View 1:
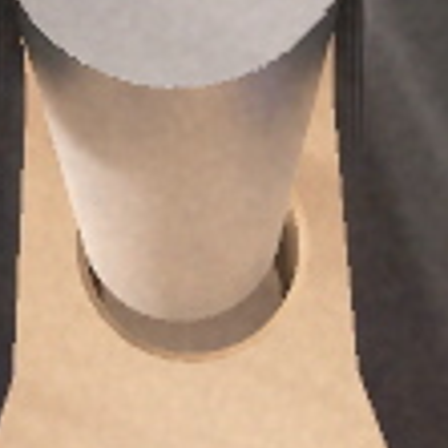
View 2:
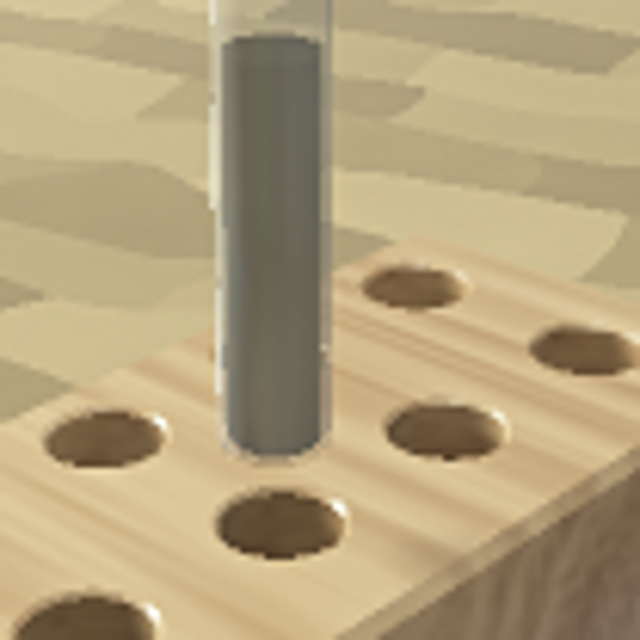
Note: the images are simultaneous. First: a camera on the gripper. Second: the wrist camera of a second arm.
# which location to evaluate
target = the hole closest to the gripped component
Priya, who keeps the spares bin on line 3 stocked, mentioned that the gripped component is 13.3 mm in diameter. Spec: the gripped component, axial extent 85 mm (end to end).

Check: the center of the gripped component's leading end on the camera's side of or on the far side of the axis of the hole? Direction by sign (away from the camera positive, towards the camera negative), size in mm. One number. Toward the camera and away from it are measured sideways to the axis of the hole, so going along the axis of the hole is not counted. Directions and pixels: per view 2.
0.6
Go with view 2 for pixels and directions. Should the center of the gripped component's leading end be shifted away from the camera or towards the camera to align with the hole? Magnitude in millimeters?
0.6 mm towards
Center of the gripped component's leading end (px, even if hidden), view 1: (181, 220)
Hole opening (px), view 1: (192, 243)
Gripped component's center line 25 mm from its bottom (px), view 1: (180, 162)
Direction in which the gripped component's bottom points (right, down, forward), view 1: [0.02, 0.32, 0.95]
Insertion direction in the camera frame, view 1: [0.02, 0.32, 0.95]
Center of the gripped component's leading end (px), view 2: (275, 442)
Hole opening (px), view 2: (281, 521)
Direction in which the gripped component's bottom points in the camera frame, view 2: [0.01, 0.97, 0.26]
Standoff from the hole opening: 9.8 mm
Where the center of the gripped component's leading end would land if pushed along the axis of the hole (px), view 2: (276, 518)
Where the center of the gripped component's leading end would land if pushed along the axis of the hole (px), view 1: (181, 239)
